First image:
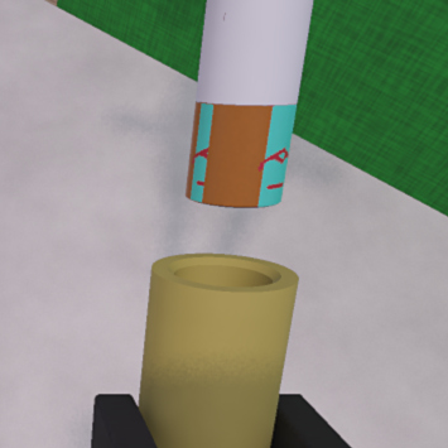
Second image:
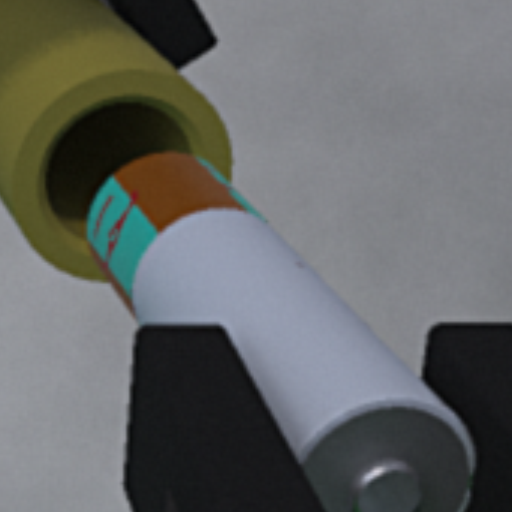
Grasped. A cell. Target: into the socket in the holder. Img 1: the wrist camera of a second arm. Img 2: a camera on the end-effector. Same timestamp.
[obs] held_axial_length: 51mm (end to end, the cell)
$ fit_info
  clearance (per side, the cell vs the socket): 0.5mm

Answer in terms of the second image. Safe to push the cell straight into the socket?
Yes. It's lined up and straight, so guide it straight in.
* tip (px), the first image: (232, 200)
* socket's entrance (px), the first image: (223, 271)
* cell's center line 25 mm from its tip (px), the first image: (255, 25)
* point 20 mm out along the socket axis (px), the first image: (240, 143)
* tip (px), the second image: (159, 222)
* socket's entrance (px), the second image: (122, 178)
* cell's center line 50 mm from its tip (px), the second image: (381, 488)
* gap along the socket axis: 11.4 mm
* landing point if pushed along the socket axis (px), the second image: (124, 180)
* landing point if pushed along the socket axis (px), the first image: (222, 270)
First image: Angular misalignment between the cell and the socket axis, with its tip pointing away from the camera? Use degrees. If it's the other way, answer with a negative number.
0
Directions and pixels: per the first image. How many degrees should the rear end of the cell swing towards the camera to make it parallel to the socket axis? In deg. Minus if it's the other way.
0
